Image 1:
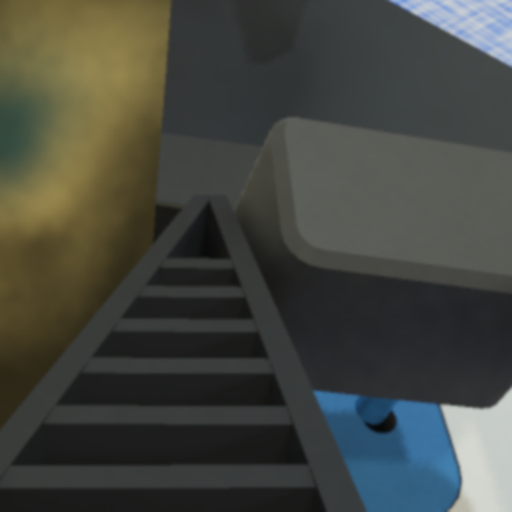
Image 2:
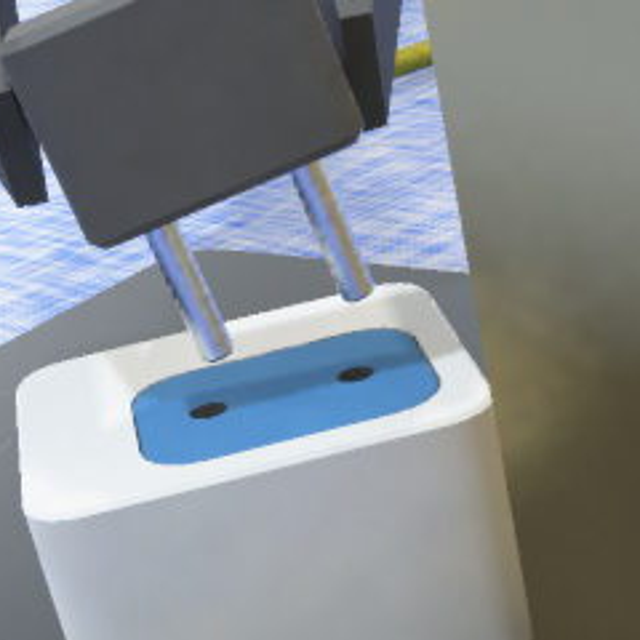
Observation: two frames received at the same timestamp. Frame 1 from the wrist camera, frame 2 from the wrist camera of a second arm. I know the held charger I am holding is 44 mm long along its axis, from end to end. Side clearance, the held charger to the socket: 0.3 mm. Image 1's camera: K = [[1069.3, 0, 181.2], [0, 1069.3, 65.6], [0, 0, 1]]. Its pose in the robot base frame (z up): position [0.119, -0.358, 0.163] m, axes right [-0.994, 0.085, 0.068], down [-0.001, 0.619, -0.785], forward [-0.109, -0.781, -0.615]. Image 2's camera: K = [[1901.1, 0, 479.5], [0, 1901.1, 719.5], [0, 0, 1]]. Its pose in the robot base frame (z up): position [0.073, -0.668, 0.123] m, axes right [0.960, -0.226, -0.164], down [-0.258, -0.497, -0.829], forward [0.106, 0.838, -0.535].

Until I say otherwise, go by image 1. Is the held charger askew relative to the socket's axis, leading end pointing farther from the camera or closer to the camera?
farther

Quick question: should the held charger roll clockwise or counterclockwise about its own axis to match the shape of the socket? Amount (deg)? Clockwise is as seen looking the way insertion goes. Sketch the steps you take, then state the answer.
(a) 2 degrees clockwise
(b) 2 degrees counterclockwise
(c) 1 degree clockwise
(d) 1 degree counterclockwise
Across its leading end, its midline runs from (218,394) to (383,412)
Matched to the socket, that would run from (218,397) to (382,409)
So it's rolled about 2° clockwise
=> b

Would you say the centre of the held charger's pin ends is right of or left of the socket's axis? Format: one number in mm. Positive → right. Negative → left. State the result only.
-2.0

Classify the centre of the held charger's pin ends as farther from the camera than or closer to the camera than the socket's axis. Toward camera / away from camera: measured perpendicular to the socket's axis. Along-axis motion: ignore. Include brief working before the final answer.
Image 1: leading end at (302,403), socket at (313,420)
Image 2: leading end at (290,326), socket at (282,392)
Let g be the gap along the axis, d the offset away from image 1's camera, and s the offset to the right in image 1
s ≈ -2.0 mm
In image 1 it looks 1.7 mm out along the axis: 0.58 g + 0.82 d + 0.01 s = 1.7
In image 2 it looks 7.7 mm out along the axis: 0.93 g - 0.35 d + 0.12 s = 7.7
Solving: g = 7.4 mm, d = -3.1 mm
=> closer

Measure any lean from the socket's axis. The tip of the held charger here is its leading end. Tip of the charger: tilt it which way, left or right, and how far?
12° to the right

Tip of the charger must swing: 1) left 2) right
2
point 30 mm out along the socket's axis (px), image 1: (348,277)
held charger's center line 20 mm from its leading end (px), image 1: (356,321)
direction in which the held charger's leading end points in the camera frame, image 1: [-0.25, 0.71, 0.66]
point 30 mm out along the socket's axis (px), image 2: (226,156)
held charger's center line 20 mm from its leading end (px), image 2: (223,174)
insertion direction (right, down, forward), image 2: [0.16, 0.83, 0.54]
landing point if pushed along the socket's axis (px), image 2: (302,381)
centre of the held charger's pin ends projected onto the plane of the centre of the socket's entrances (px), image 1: (294,435)

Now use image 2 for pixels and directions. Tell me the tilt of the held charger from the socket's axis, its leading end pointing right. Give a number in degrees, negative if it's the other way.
11

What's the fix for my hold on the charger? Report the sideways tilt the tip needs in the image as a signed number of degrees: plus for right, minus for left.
-11°

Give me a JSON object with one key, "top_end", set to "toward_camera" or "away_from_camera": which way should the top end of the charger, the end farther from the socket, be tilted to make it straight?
{"top_end": "toward_camera"}
